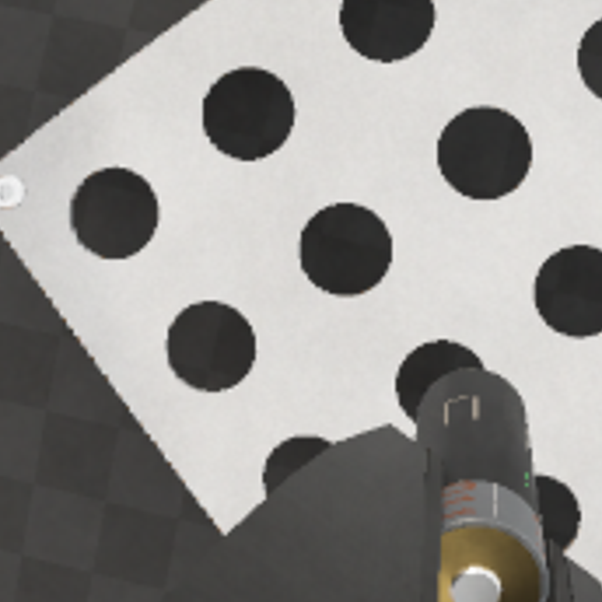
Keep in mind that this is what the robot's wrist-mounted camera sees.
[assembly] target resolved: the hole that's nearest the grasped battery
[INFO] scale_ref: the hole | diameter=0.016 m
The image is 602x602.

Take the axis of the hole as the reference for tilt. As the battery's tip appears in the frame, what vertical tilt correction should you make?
Tip tilted down
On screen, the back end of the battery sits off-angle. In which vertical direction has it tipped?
Down
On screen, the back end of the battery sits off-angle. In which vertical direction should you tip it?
Up
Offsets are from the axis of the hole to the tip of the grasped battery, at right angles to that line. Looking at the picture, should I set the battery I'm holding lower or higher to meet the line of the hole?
lower
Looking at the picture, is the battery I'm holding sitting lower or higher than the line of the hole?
higher
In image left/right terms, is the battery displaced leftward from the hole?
No
